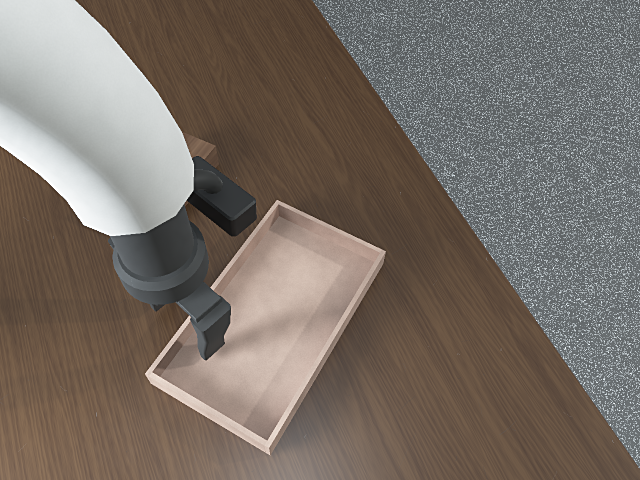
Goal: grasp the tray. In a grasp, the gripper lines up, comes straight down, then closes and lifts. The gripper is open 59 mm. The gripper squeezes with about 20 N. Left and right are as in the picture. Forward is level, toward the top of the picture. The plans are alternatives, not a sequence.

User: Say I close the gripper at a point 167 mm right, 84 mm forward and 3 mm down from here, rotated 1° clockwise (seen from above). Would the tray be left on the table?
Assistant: Yes.

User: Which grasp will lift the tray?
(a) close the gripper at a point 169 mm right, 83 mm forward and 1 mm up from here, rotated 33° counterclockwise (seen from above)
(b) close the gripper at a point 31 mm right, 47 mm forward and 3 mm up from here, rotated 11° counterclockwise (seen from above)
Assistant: (b)

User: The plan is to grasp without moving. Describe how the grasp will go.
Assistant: It's held firmly, and lifts cleanly.

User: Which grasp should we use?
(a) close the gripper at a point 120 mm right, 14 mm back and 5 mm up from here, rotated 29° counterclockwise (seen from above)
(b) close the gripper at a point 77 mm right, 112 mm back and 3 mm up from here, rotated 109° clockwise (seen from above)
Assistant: (a)

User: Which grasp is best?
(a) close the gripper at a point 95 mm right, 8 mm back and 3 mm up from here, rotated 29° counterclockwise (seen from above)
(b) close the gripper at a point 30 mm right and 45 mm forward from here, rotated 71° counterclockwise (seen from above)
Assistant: (b)
